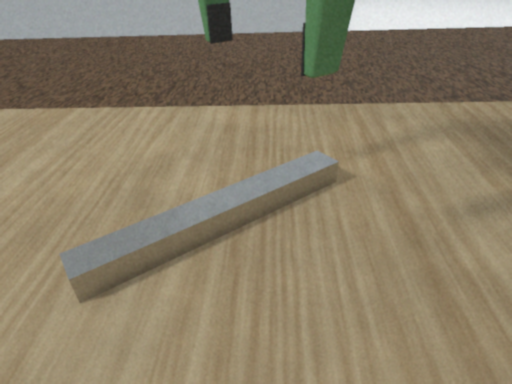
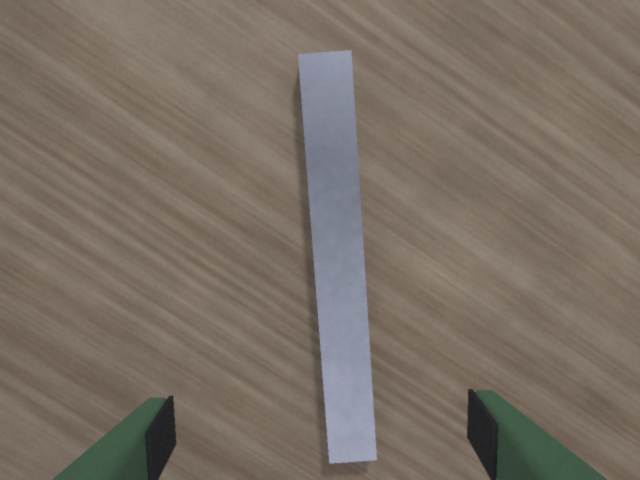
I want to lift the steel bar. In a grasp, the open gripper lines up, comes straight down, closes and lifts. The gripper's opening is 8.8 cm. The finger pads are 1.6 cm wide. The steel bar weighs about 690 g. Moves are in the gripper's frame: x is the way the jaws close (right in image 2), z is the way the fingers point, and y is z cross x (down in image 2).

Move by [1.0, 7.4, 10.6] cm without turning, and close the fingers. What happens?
It swings in the fingers, since they grip too far from its center of mass.

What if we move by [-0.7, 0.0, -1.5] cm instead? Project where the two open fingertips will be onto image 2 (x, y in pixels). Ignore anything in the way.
[133, 447] and [457, 440]

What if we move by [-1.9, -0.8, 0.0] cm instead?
[108, 395] and [403, 389]

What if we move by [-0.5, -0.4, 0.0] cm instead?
[158, 406] and [451, 399]

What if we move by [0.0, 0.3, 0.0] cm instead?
[175, 429] and [467, 423]

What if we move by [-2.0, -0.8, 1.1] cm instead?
[120, 380] and [393, 374]

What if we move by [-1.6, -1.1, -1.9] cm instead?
[90, 417] and [429, 409]

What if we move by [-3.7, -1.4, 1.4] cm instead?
[69, 359] and [340, 354]
